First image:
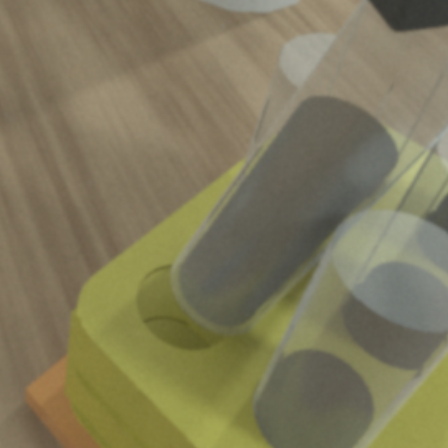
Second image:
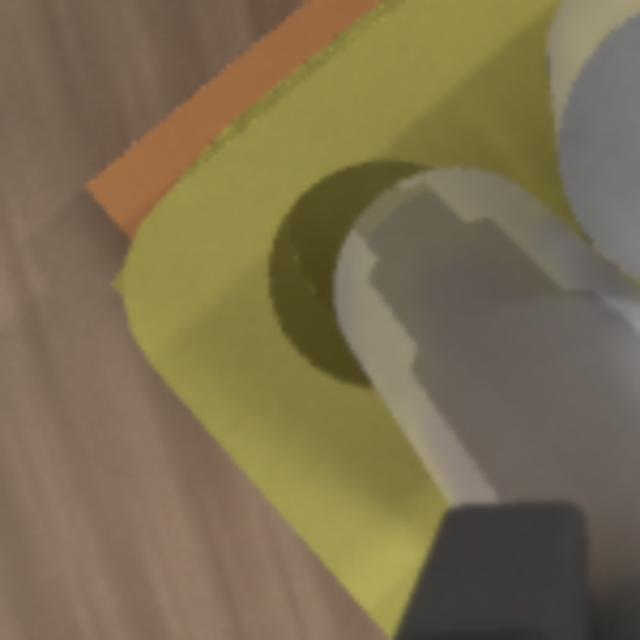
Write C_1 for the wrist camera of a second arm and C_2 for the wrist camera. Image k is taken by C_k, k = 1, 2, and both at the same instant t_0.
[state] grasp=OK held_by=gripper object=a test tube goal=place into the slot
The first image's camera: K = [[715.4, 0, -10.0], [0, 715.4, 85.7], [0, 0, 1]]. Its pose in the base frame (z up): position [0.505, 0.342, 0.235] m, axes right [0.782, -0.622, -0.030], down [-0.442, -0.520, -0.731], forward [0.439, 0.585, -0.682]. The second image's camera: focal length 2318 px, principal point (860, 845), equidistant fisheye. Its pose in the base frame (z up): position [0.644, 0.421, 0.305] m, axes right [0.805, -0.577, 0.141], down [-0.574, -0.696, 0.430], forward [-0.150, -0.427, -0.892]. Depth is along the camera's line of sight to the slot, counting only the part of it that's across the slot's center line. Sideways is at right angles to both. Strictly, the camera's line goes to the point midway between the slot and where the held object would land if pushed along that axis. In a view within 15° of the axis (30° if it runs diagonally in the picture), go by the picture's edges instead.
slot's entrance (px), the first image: (184, 305)
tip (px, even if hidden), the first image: (214, 291)
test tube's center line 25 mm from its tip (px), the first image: (258, 239)
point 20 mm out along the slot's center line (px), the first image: (197, 262)
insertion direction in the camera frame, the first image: [0.03, 0.73, 0.68]
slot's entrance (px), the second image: (385, 276)
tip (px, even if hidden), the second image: (449, 281)
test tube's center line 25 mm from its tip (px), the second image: (503, 342)
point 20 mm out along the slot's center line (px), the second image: (374, 317)
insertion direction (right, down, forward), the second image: [-0.14, -0.43, 0.89]
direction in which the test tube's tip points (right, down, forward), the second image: [-0.36, -0.45, 0.82]
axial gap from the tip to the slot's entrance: 5.5 mm
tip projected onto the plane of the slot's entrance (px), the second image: (451, 270)
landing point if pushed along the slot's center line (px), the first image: (210, 302)
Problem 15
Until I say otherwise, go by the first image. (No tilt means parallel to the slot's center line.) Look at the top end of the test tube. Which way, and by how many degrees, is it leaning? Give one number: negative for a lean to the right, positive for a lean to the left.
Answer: -13°
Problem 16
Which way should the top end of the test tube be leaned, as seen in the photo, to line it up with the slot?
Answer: Left
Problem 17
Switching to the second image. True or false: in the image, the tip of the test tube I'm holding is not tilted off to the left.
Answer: False
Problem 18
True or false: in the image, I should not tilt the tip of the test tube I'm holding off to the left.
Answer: True
